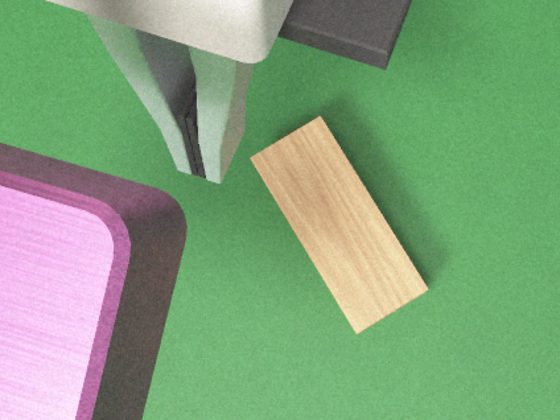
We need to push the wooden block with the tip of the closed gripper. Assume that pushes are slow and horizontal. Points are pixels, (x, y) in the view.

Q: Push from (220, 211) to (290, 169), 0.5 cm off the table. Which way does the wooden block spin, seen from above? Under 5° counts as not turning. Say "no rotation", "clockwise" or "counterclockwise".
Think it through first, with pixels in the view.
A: In the view, it goes mostly right.
The center of mass is at (339, 225).
The push's line passes above the center of mass.
Pushing right, above the center of mass, turns it clockwise.
Answer: clockwise
